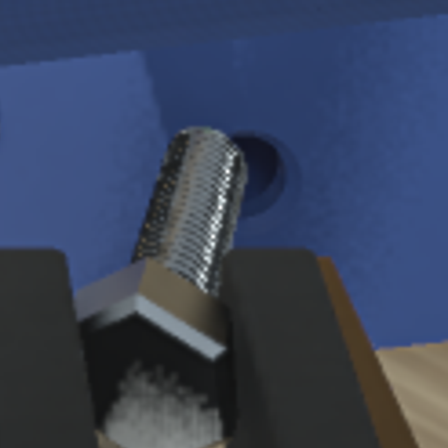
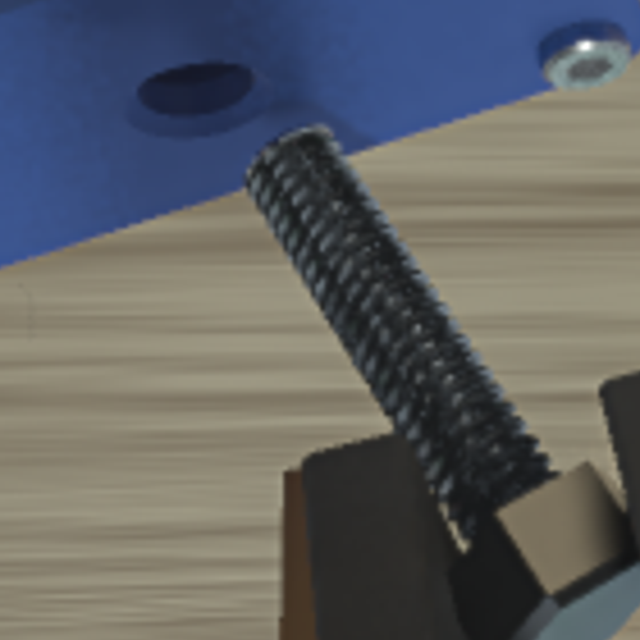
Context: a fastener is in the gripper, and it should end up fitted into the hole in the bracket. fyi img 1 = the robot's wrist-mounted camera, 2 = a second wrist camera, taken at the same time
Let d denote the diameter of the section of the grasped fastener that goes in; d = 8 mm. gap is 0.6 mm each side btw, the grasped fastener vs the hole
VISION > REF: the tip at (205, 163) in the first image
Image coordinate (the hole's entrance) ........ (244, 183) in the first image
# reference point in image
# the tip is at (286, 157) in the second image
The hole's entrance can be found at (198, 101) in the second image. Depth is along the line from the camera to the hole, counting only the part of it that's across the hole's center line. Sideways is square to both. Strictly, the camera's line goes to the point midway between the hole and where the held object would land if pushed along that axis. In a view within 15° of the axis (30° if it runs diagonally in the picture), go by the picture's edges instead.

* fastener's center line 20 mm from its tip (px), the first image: (175, 274)
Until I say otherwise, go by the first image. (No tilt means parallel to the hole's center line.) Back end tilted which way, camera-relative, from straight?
Toward the camera.
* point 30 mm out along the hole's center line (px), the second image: (260, 534)
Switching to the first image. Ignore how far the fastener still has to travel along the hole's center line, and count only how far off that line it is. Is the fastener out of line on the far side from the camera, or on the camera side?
On the camera side, 6.2 mm.
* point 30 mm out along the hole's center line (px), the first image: (349, 392)
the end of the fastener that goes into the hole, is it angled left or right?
right
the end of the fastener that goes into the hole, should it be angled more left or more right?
left
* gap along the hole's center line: 3.8 mm
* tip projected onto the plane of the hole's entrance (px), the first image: (196, 142)
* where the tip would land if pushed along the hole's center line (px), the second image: (277, 110)
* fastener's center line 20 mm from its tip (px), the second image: (438, 394)
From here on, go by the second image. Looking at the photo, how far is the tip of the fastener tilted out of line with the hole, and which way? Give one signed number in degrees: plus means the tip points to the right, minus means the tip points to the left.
-21.9°
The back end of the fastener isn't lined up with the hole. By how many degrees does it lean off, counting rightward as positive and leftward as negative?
+21.9°
